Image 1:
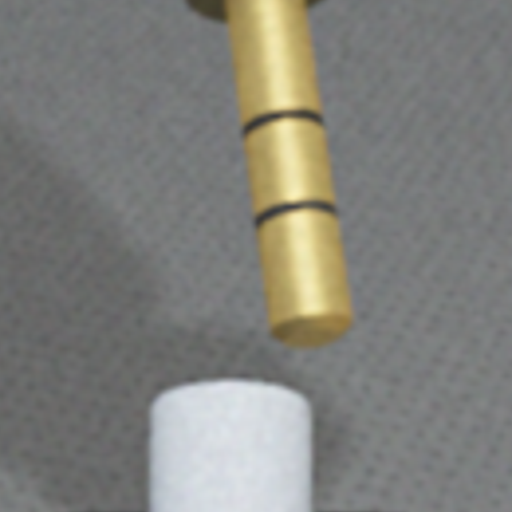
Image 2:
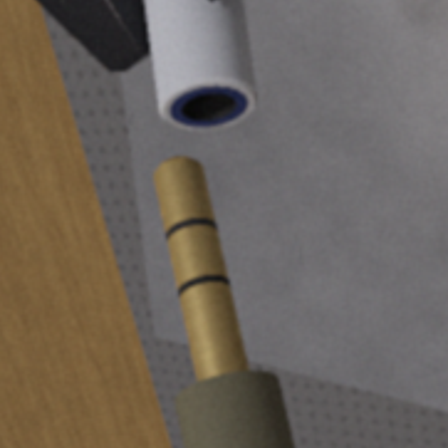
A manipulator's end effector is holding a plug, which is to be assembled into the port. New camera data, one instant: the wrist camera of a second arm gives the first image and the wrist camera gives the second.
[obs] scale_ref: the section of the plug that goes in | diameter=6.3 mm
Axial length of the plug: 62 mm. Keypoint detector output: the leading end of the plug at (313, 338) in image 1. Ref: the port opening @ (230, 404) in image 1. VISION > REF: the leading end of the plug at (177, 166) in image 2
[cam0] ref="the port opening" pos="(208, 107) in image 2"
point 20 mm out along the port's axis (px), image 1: (229, 159)
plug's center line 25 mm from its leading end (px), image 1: (270, 40)
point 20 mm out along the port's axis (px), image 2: (230, 265)
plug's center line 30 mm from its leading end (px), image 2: (227, 391)
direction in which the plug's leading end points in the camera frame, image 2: [-0.21, -0.95, 0.22]
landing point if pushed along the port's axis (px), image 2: (172, 128)
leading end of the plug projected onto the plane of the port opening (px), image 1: (314, 402)
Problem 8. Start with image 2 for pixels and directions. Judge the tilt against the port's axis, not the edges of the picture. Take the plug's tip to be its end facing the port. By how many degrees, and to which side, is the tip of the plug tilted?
5° to the left
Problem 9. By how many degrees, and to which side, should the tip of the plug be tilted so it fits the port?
5° to the right
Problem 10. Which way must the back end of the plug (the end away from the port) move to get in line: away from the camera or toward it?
Away from the camera
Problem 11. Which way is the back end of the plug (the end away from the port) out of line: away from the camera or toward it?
Toward it
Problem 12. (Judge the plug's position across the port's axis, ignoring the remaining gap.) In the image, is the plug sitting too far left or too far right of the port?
Left
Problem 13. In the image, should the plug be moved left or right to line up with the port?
Right
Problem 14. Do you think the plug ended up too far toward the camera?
No
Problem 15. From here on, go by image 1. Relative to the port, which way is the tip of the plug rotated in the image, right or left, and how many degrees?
Right, 7 degrees
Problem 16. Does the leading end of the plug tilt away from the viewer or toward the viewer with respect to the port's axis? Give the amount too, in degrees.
away, 1 deg
